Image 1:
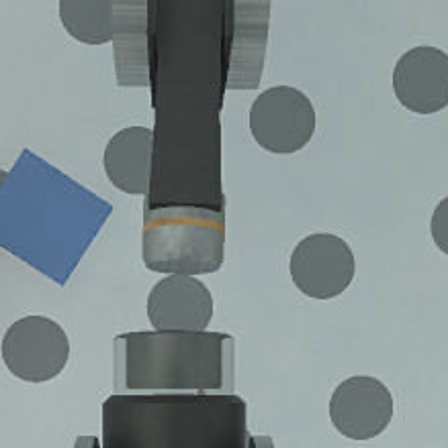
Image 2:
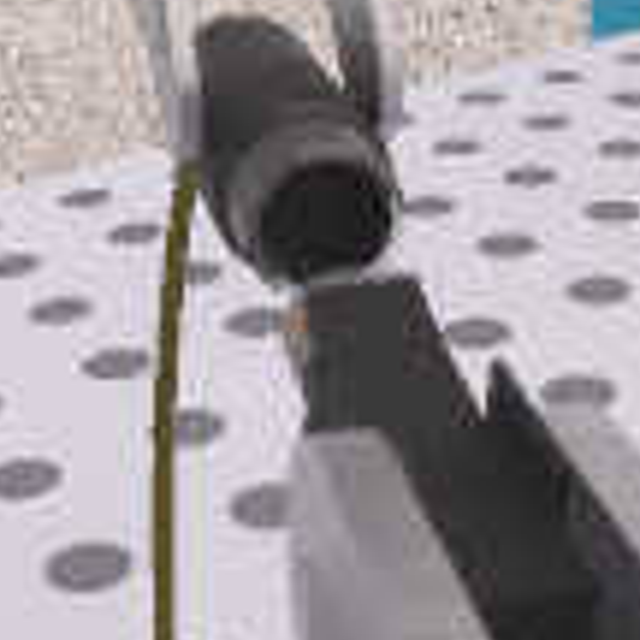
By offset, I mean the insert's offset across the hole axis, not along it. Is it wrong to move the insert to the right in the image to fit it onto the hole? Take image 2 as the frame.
No
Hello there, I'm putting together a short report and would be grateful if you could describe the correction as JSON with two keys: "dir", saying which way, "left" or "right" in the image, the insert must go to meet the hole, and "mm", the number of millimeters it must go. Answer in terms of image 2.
{"dir": "right", "mm": 0.8}
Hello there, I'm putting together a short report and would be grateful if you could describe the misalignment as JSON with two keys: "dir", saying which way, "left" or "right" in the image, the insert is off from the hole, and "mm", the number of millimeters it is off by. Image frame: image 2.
{"dir": "left", "mm": 0.8}
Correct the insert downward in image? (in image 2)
No
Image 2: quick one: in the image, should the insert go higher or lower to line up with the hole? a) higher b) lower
a
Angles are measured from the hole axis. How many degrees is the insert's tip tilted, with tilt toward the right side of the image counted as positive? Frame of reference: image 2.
2°
